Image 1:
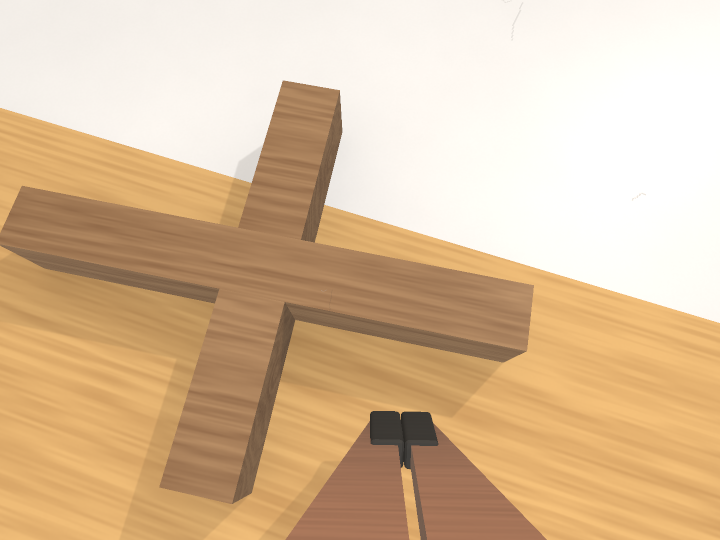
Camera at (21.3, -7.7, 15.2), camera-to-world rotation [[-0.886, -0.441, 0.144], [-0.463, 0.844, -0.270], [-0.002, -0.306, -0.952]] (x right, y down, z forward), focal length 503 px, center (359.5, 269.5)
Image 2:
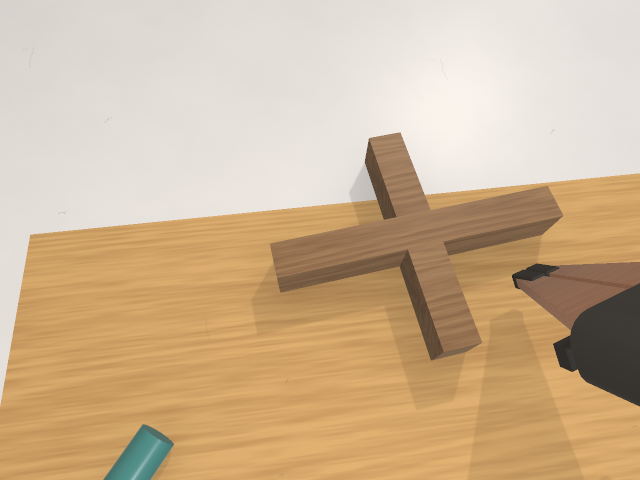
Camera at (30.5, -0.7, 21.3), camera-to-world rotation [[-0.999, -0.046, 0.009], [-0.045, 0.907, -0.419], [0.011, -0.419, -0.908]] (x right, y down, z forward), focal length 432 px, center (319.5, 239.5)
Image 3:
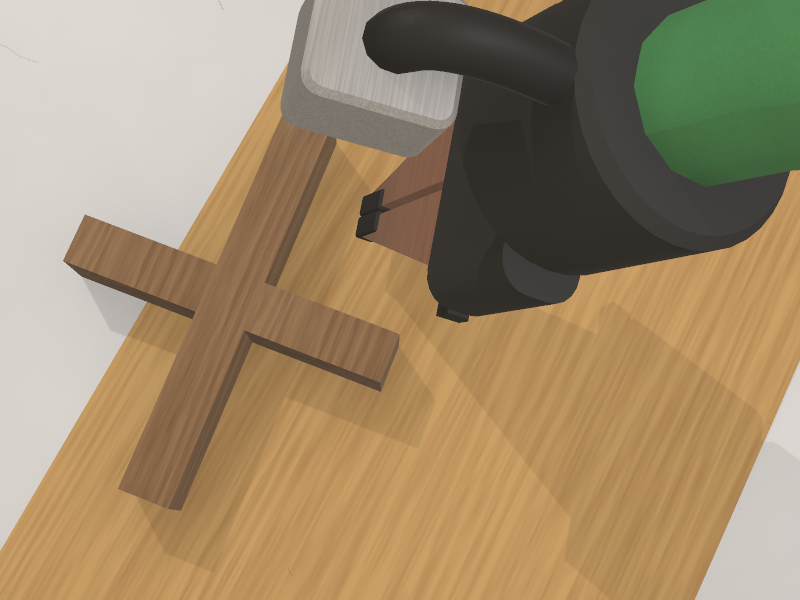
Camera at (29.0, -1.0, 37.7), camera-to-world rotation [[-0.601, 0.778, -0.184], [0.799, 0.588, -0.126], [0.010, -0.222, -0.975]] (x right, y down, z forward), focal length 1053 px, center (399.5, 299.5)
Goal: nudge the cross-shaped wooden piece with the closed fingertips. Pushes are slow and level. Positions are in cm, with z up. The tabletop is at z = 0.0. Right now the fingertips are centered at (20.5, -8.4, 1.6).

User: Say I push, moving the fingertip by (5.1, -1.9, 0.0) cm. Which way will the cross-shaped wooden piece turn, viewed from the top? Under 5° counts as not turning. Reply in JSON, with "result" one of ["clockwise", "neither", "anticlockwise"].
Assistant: {"result": "neither"}

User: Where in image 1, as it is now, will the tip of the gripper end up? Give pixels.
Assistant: (267, 274)

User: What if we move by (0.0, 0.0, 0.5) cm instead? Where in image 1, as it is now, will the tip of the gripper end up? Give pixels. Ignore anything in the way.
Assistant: (401, 423)

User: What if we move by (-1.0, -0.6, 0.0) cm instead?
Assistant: (444, 420)
